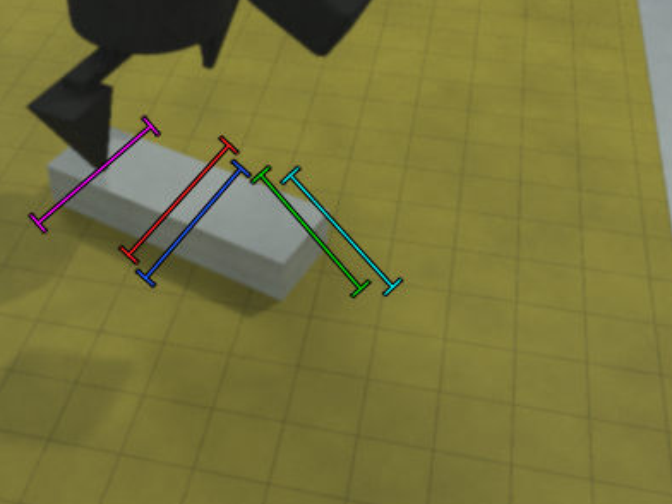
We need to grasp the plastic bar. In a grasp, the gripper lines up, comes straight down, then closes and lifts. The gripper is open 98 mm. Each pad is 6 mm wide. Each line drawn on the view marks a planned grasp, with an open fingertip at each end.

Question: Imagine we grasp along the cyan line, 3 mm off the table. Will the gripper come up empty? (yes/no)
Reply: yes
